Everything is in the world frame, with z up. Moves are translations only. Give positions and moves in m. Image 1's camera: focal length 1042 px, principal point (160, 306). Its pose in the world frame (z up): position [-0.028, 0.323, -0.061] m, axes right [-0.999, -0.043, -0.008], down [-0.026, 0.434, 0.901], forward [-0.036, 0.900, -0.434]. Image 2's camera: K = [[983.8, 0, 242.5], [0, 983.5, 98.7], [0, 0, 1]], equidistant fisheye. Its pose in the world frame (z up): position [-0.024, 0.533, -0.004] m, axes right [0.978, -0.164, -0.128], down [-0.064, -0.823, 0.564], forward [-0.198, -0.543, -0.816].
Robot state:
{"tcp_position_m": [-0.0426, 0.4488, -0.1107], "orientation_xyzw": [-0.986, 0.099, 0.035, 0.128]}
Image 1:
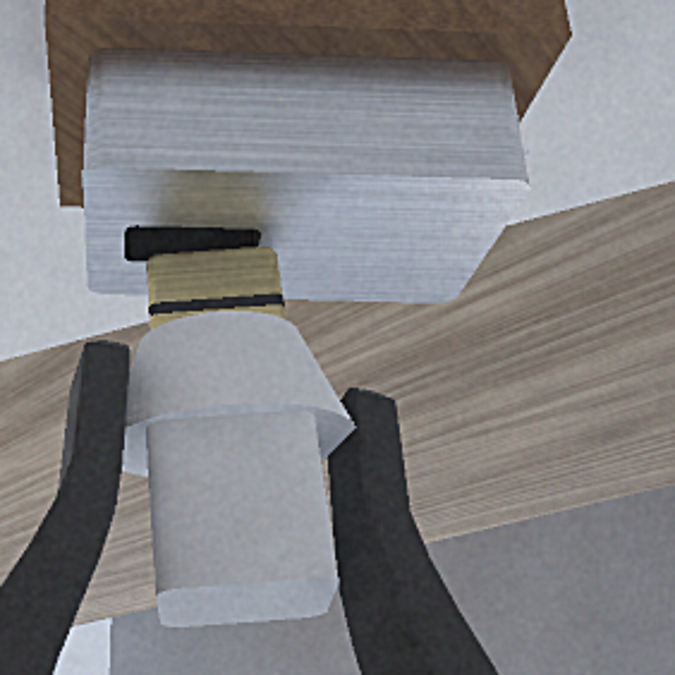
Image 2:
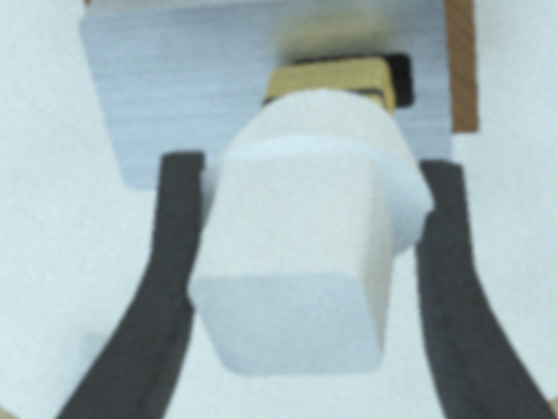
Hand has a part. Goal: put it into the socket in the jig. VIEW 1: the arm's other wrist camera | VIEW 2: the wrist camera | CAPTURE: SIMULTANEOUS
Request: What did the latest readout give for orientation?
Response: [-0.986, 0.099, 0.035, 0.128]
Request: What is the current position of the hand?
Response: [-0.0426, 0.4488, -0.1107]
